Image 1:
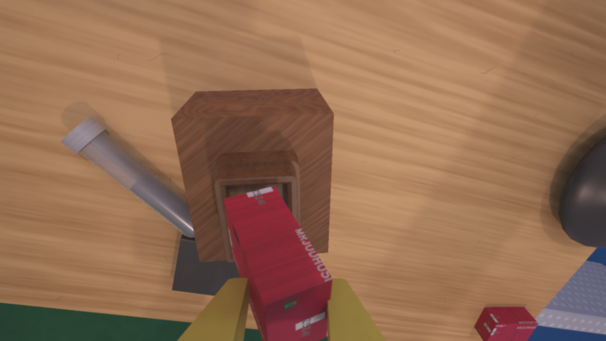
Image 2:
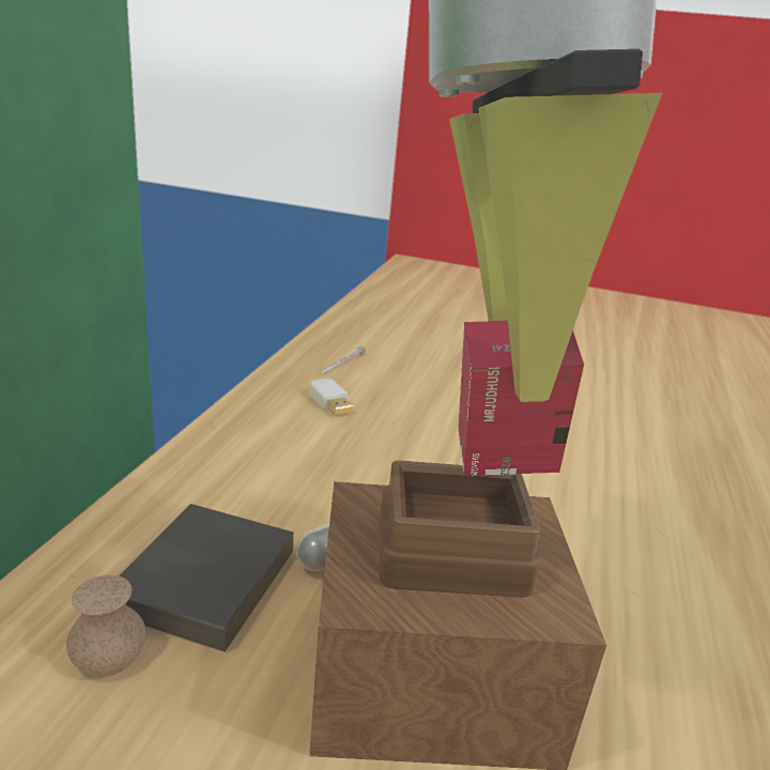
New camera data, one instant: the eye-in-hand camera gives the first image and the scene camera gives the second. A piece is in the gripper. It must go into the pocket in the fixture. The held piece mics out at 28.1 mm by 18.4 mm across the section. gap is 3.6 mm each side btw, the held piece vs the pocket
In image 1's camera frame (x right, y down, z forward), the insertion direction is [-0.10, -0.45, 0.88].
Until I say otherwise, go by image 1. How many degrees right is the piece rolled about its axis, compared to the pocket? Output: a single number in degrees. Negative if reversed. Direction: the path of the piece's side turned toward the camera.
-1

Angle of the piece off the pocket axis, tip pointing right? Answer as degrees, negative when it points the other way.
-19

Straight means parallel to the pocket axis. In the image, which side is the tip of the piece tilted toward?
Left

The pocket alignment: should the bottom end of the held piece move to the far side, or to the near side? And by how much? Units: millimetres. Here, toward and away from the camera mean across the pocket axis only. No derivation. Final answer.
far side, 12 mm

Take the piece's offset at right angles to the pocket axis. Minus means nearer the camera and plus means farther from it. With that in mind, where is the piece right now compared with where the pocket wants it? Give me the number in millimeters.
-12 mm

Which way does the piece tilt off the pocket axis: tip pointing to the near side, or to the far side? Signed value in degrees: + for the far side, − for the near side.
-5

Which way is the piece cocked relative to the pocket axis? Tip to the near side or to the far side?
near side

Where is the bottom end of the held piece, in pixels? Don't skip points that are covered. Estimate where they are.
(252, 221)

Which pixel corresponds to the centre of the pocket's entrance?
(259, 222)

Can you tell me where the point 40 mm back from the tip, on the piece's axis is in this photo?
(294, 312)

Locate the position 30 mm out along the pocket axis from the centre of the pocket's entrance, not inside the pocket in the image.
(257, 272)

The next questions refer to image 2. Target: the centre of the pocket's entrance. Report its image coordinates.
(461, 493)

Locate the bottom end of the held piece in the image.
(507, 450)

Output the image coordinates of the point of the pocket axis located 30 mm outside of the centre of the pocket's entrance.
(476, 408)

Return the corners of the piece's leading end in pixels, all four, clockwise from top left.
(458, 429), (548, 426), (559, 472), (463, 476)

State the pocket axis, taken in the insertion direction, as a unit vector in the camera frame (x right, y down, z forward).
[-0.09, 0.90, 0.43]

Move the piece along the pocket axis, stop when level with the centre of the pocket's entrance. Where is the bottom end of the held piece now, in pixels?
(498, 493)

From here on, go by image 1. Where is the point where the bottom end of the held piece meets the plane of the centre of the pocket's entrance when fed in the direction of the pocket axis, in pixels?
(254, 199)
